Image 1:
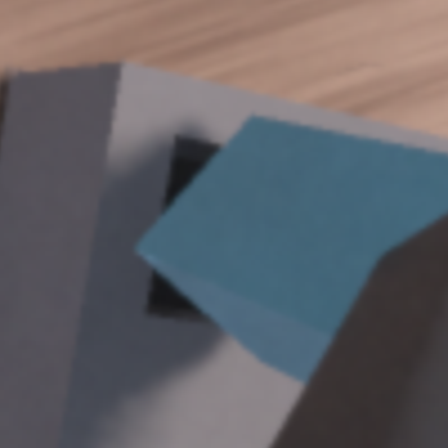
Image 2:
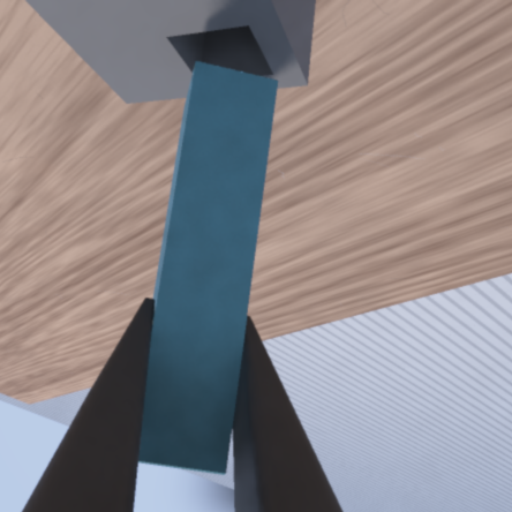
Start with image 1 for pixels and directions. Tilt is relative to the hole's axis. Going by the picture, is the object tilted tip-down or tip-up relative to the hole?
tip-up

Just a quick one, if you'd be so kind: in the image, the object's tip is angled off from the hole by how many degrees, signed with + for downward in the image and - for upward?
-5°

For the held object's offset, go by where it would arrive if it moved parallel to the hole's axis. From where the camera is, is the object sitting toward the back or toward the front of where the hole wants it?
front

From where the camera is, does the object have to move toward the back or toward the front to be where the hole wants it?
back

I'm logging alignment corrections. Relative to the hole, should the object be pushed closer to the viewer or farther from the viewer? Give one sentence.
It should be pushed farther from the viewer.

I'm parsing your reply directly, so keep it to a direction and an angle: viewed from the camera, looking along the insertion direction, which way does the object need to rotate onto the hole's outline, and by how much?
counterclockwise 31°

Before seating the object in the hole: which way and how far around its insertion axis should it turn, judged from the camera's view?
counterclockwise 31°

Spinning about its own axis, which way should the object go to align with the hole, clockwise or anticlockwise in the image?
It should go anticlockwise.
